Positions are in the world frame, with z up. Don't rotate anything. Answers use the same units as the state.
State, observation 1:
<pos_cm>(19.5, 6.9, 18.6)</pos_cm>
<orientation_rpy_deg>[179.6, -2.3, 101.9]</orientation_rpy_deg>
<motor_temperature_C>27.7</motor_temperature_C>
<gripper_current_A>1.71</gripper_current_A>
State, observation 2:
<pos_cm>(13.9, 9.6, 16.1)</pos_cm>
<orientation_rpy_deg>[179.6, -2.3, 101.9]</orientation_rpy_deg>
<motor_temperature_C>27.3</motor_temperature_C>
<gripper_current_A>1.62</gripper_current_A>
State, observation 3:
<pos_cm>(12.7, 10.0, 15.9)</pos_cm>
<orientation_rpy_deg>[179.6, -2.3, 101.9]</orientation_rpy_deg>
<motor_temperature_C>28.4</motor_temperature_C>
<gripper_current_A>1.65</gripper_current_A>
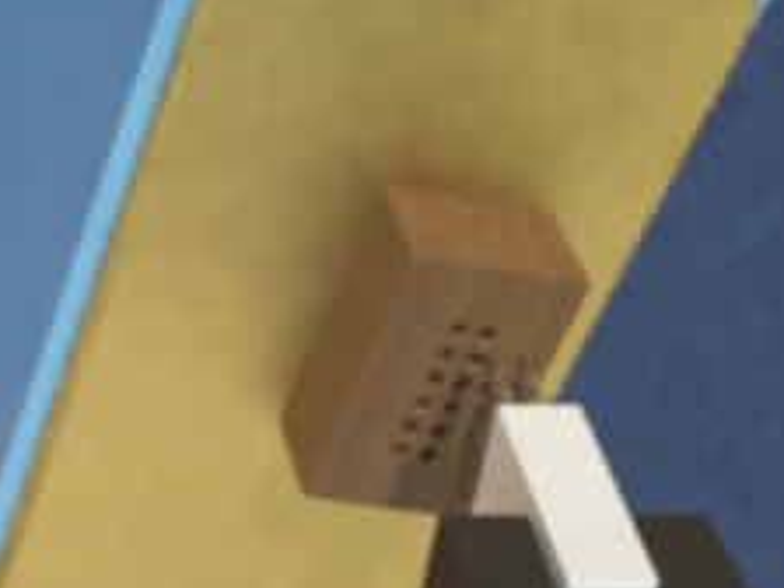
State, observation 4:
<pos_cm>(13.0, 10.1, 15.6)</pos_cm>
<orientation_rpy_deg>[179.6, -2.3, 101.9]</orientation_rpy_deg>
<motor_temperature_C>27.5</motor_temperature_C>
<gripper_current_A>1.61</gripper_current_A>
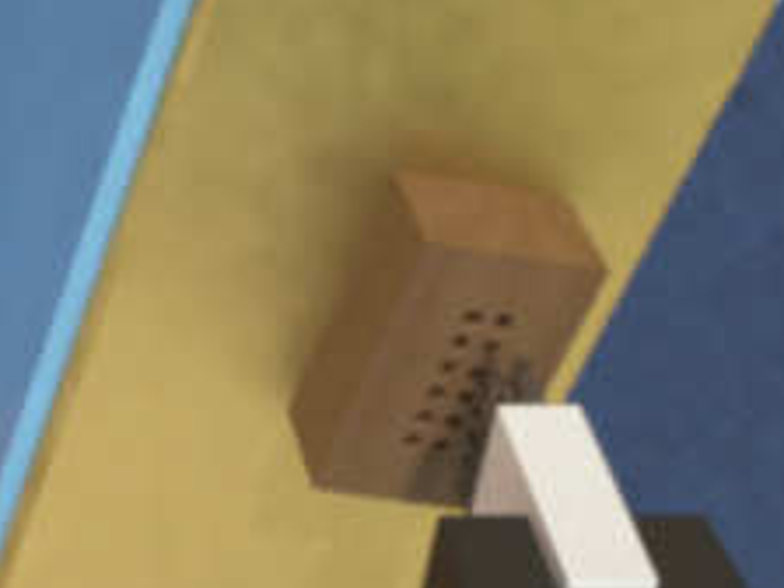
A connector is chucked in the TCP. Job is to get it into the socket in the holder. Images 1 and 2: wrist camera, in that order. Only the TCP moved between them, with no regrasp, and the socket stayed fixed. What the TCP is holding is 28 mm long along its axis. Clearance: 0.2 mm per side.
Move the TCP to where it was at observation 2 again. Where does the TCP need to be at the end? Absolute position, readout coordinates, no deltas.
(13.9, 9.6, 16.1)

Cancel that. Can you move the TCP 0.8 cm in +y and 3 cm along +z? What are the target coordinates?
(13.0, 10.9, 18.6)
